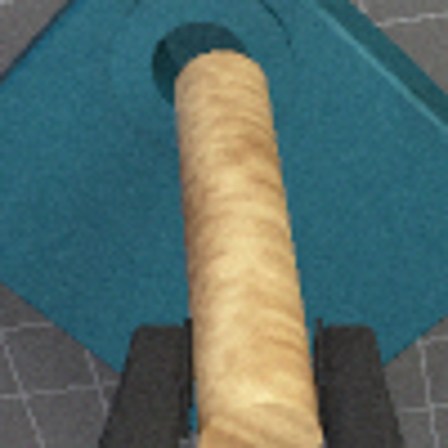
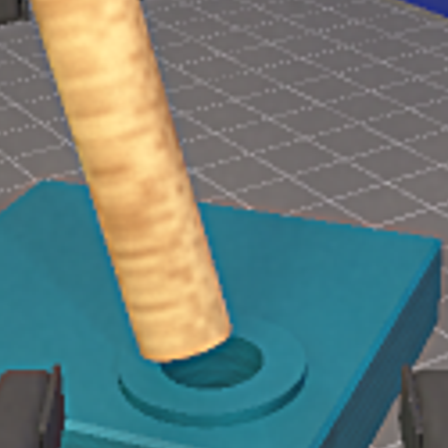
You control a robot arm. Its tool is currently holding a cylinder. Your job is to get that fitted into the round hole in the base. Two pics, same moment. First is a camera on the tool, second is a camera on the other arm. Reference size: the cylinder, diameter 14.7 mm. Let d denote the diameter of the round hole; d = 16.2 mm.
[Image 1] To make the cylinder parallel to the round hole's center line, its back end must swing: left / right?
Left
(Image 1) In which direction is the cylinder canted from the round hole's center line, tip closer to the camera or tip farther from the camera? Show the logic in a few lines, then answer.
Tip at [220, 89]
50 mm back along its center line: [246, 318]
If it were straight, that would be at [186, 245]
The difference has a component of 65.1 px farther from the camera
At about 6.78 px/mm, that's 65.1 / 6.78 = 9.6 mm
Its back end leans asin(9.6 / 50) = 11° that way, so its tip points closer to the camera
=> Closer
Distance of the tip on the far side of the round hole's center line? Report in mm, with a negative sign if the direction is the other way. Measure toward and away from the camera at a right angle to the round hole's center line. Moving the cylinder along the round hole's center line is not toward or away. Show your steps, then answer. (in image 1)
Image 1: tip at [220, 89], round hole at [201, 69]
Image 2: tip at [185, 339], round hole at [211, 360]
Let g be the gap along the axis, d the offset away from image 1's camera, and s the offset to the right in image 1
s ≈ 3.8 mm
In image 1 it looks 2.3 mm out along the axis: 0.38 g + 0.92 d - 0.02 s = 2.3
In image 2 it looks 3.5 mm out along the axis: 0.84 g + 0.54 d - 0.04 s = 3.5
Solving: g = 3.7 mm, d = 1.1 mm
=> 1.1
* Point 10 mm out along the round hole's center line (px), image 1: [194, 93]
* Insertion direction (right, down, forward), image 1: [0.05, -0.54, 0.84]
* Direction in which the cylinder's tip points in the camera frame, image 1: [-0.09, -0.72, 0.69]
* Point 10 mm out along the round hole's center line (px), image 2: [208, 305]
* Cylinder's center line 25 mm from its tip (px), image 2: [141, 188]
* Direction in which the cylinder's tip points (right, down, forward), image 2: [0.25, 0.89, 0.37]
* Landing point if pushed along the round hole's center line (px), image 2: [187, 359]
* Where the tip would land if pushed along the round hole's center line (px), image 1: [222, 80]
